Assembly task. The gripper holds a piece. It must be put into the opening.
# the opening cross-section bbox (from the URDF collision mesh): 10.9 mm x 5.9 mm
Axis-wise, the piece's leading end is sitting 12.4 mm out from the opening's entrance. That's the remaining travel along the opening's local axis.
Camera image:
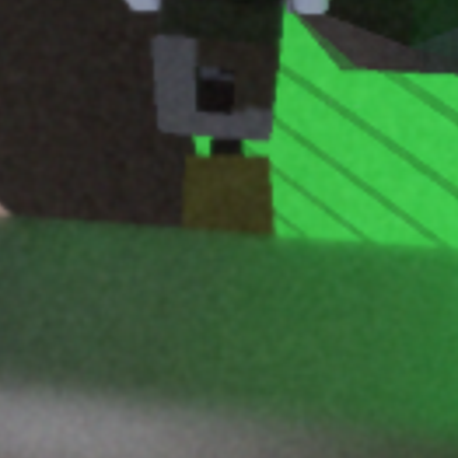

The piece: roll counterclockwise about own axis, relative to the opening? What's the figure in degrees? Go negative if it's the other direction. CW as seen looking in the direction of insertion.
0

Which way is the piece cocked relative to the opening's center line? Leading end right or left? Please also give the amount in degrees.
Left, 5 deg

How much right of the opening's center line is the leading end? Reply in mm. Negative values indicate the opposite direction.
3.3

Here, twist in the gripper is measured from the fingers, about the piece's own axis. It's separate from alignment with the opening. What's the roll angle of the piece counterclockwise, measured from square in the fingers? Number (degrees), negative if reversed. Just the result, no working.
0

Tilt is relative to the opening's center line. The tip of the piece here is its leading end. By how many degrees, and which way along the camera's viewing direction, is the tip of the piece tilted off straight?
20° away from the camera

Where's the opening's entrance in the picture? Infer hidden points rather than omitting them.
(214, 91)

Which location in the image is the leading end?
(225, 163)

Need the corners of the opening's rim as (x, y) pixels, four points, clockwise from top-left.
(194, 66), (233, 70), (233, 115), (195, 111)

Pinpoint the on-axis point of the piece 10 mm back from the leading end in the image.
(226, 205)

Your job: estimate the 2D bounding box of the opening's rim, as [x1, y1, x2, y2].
[194, 66, 233, 115]

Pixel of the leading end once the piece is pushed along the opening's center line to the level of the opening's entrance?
(235, 98)

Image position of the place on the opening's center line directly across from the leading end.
(204, 156)
